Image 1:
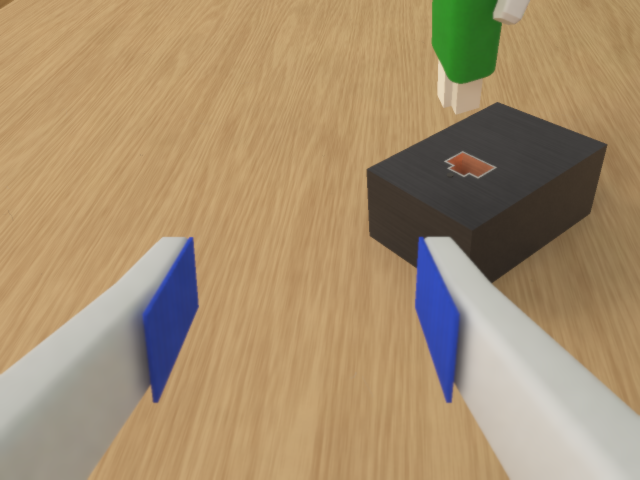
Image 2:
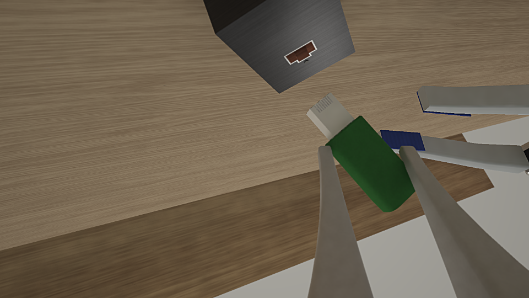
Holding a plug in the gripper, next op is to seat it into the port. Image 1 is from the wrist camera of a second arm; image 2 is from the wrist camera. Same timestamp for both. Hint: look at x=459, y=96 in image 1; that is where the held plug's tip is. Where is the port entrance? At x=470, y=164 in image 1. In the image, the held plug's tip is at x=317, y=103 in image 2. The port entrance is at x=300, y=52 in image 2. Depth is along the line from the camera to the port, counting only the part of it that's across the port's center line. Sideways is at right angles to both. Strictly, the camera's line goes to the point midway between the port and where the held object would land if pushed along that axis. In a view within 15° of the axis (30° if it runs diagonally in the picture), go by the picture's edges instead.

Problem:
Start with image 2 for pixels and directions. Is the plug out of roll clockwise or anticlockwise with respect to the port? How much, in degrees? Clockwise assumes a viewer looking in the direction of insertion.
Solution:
clockwise, 26°
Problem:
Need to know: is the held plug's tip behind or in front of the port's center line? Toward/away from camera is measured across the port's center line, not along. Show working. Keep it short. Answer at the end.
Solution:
Image 2: tip at x=317, y=103, port at x=300, y=52
Image 1: tip at x=459, y=96, port at x=470, y=164
Let g be the gap along the axis, d the offset away from image 2's camera, and s the offset to the right in image 2
s ≈ -2.1 mm
In image 2 it looks 21.2 mm out along the axis: 0.85 g + 0.53 d = 21.2
In image 1 it looks 18.3 mm out along the axis: 0.85 g - 0.38 d - 0.37 s = 18.3
Solving: g = 22.4 mm, d = 4.0 mm
Final answer: behind
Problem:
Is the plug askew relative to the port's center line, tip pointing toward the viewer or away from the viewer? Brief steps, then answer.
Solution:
If it were straight, the plug would be seen about 67° from end-on
It's seen about 84° from end-on
Its back end leans 84 - 67 = 17° away from the viewer, so its tip points toward the viewer
Final answer: toward
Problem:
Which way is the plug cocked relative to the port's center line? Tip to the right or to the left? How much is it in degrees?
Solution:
left, 17°
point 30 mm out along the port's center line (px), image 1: x=478, y=68
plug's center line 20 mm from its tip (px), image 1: x=464, y=41
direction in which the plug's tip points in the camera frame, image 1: [0.15, 0.46, 0.87]
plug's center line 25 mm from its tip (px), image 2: x=358, y=148
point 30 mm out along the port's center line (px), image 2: x=328, y=113
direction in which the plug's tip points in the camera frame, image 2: [-0.64, -0.76, 0.11]
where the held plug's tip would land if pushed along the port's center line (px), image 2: x=298, y=59
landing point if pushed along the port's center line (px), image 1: x=455, y=166
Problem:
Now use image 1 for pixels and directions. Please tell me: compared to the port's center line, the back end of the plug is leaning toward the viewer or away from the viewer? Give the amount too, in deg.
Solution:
toward, 23°
